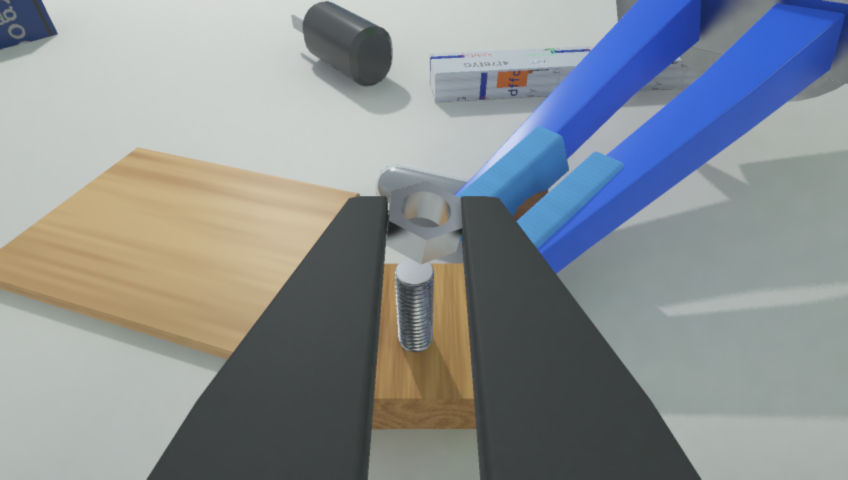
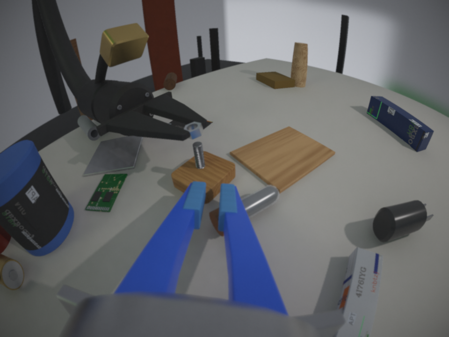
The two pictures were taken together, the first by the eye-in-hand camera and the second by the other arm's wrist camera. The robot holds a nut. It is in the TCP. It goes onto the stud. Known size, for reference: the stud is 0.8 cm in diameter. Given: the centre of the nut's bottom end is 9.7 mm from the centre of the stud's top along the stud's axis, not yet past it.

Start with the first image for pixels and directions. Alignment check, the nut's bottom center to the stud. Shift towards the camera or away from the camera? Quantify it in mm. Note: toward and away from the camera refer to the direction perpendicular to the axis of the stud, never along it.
0.0 mm
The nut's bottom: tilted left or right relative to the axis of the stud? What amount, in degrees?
7.8° left
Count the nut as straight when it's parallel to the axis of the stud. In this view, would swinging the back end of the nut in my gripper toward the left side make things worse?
No
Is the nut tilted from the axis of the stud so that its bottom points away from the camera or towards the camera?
away
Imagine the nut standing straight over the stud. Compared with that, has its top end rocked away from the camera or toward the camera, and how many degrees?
Toward the camera, 5.4 degrees.
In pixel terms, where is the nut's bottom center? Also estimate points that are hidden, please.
(421, 234)
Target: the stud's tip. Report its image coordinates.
(414, 270)
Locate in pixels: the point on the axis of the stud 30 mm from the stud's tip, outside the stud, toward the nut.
(412, 140)
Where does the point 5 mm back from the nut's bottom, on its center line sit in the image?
(424, 216)
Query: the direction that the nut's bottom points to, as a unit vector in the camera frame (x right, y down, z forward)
[-0.14, 0.66, 0.74]
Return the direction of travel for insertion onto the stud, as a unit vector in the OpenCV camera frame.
[0.00, 0.73, 0.68]
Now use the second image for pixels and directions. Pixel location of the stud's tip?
(197, 143)
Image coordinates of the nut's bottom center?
(194, 134)
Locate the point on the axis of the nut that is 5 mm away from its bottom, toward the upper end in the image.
(192, 128)
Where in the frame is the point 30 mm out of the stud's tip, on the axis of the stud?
(192, 109)
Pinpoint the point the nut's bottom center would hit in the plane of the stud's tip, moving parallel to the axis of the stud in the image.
(196, 144)
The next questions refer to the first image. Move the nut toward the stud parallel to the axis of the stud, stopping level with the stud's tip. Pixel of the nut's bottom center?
(421, 270)
